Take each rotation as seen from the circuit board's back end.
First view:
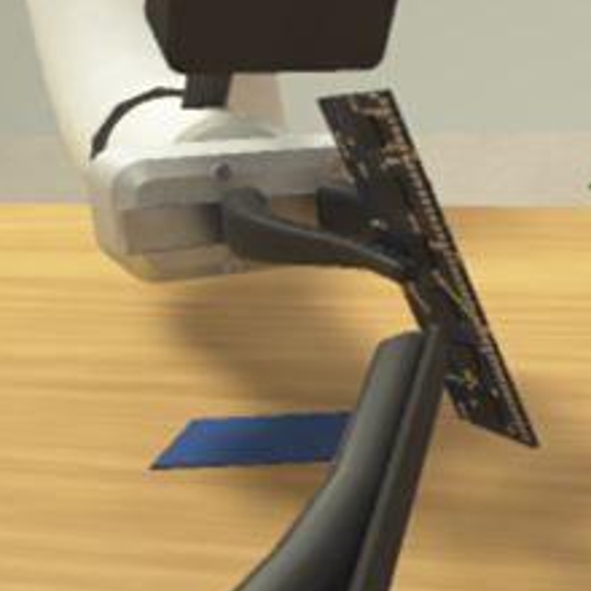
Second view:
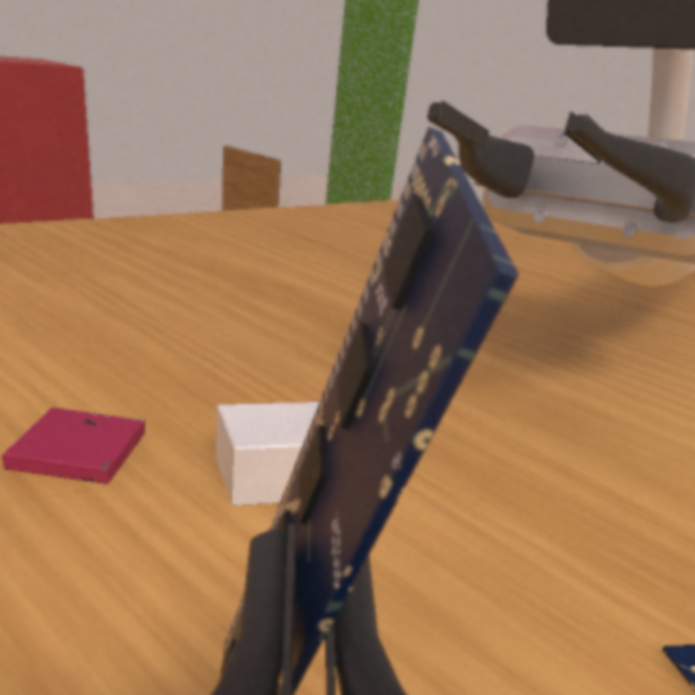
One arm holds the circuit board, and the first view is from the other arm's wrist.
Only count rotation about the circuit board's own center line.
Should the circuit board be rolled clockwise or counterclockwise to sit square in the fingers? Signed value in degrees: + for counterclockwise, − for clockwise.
19
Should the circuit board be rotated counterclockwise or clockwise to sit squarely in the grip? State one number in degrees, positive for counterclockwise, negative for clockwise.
19
